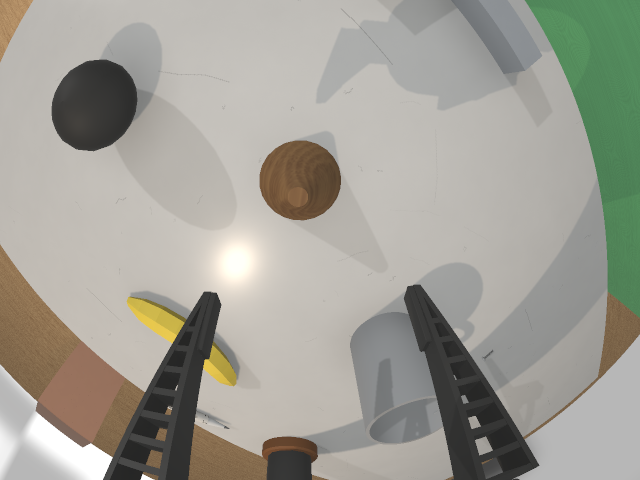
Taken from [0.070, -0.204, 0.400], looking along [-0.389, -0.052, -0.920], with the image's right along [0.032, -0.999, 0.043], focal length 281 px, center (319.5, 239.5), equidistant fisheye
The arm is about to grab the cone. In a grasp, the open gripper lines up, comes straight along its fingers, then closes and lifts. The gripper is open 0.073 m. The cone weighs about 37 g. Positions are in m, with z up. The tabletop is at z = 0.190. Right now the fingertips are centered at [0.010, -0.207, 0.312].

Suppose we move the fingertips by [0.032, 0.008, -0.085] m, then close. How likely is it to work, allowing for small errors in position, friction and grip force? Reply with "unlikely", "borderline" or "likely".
unlikely

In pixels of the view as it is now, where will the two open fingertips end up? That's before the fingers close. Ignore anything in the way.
[240, 175] and [356, 171]
